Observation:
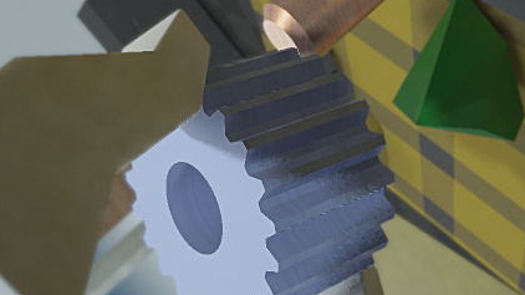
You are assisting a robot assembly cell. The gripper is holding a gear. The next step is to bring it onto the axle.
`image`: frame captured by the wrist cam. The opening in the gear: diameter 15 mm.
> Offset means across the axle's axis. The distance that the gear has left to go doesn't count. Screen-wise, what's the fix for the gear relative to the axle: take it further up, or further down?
Take it further up on the screen.

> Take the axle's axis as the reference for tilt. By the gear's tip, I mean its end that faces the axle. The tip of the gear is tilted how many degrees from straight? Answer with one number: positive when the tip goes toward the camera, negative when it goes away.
-24°

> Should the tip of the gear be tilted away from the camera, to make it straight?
No

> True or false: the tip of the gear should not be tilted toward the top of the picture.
False

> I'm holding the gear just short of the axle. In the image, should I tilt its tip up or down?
Up

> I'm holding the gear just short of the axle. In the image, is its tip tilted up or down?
Down
